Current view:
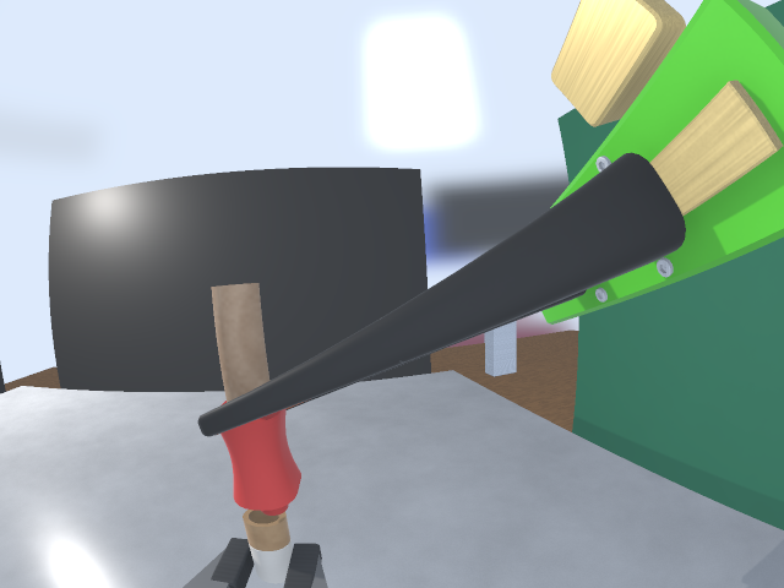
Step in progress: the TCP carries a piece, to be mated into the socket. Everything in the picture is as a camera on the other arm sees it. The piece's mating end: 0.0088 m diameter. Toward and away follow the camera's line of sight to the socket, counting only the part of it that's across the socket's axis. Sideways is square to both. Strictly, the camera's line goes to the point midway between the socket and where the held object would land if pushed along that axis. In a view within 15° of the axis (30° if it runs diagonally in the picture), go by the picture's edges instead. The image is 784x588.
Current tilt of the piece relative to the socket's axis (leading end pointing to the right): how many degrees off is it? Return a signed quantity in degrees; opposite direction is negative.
5
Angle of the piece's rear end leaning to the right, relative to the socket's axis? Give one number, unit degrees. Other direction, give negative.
-5
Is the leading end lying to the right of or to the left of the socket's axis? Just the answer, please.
right
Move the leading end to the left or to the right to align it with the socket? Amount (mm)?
left, 4 mm
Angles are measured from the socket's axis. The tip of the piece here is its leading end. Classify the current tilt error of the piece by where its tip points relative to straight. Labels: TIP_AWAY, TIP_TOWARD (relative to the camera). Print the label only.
TIP_AWAY
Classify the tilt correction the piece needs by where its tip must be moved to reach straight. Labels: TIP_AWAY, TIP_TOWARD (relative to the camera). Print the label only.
TIP_TOWARD
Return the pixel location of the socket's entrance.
[264, 515]
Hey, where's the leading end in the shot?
[274, 507]
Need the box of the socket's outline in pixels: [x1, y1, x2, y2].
[248, 507, 280, 523]
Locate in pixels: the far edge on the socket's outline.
[263, 507]
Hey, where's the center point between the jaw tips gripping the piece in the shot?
[234, 419]
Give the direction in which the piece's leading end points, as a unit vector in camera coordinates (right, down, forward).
[0.07, 1.00, 0.05]
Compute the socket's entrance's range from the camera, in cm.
11.3 cm
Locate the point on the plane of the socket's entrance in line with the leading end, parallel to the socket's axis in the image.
[276, 516]
